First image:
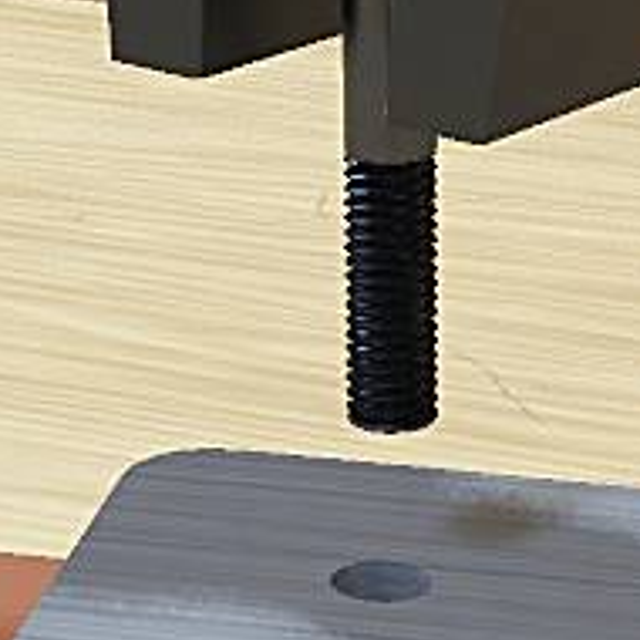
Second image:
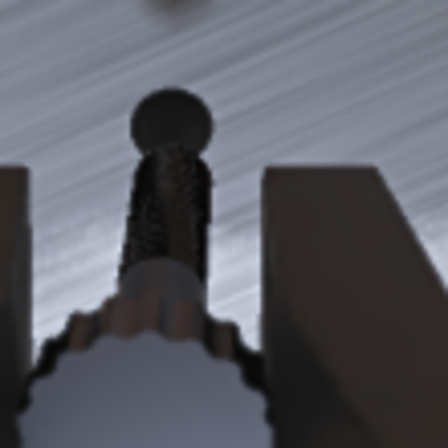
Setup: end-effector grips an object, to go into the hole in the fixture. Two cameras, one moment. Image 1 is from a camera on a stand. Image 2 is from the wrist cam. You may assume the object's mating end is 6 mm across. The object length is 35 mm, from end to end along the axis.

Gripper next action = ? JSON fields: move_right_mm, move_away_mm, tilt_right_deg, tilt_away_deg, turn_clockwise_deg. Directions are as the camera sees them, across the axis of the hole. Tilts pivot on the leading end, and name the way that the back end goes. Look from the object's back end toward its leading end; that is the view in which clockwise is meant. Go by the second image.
{"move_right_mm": 0.0, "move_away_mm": 0.6, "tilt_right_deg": 3, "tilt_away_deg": 0, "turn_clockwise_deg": 0}
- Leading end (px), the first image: x=392, y=419
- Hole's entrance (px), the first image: x=381, y=581
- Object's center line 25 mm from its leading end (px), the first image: x=389, y=36
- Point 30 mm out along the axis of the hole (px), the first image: x=396, y=137
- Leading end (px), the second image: x=173, y=180
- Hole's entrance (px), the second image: x=171, y=127
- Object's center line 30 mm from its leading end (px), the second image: x=150, y=405
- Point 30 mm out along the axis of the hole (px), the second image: x=175, y=318
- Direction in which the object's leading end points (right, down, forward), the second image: [0.05, -0.25, 0.97]
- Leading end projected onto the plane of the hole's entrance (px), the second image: x=171, y=120
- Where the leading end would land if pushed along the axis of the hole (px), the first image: x=386, y=578
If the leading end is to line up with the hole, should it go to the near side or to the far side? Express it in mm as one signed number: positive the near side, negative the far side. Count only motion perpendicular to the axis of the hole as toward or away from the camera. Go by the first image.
0.5
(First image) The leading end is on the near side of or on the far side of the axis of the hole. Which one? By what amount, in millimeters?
Far side, 0.5 mm
